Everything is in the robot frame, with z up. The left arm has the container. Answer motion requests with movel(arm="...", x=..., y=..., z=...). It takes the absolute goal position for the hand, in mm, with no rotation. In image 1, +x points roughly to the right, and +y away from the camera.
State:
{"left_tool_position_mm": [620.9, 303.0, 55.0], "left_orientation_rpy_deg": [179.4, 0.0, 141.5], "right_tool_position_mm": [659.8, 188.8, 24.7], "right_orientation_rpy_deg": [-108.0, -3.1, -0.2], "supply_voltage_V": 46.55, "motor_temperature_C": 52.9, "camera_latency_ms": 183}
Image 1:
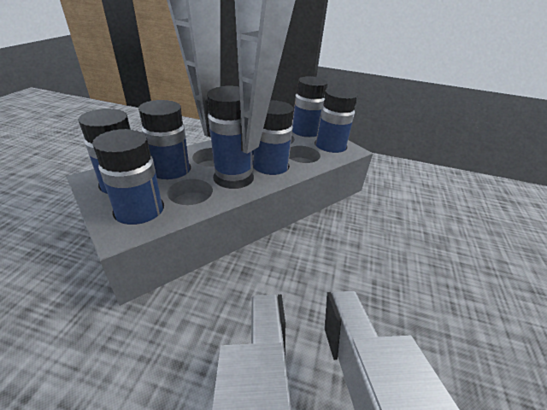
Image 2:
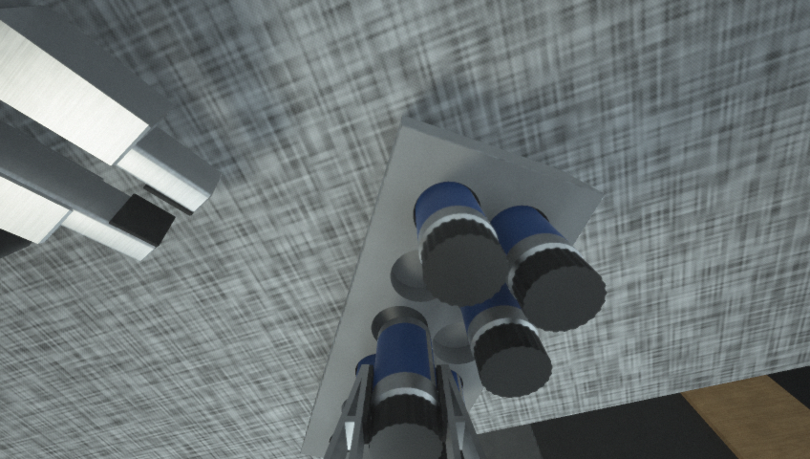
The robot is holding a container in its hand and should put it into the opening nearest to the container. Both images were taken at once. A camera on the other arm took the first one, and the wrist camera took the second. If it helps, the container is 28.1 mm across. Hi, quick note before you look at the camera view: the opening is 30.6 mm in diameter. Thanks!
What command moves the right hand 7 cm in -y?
movel(arm="right", x=659.8, y=118.8, z=24.7)
